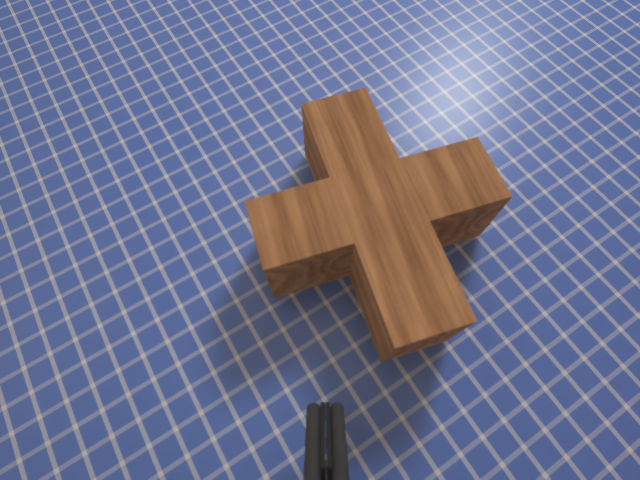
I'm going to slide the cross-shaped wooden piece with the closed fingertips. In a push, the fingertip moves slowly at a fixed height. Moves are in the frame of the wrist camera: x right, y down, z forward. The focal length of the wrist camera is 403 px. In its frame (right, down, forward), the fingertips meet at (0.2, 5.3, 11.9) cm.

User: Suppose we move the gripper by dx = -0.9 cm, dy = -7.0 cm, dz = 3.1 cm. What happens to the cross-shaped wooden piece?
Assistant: It slides, and turns clockwise by about 40° (seen from above).

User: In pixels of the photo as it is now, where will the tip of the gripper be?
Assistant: (299, 194)

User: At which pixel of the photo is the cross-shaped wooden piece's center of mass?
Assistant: (373, 220)
